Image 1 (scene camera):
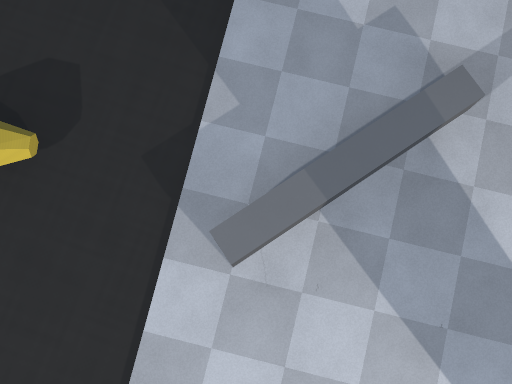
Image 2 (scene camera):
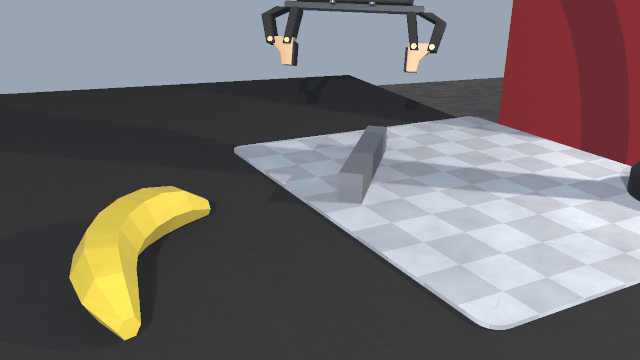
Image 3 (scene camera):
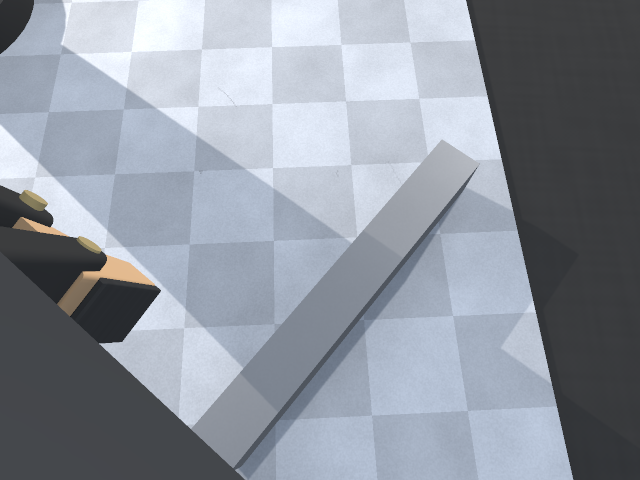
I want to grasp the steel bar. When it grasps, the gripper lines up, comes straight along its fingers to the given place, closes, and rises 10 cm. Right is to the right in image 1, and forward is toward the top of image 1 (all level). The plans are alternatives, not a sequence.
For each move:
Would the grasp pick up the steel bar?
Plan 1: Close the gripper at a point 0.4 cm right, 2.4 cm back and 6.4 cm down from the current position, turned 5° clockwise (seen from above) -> Yes.
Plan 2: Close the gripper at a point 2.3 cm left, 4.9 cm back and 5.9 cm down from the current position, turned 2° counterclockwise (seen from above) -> Yes.
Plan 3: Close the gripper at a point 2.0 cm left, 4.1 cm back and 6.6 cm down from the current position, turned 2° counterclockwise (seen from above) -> Yes.
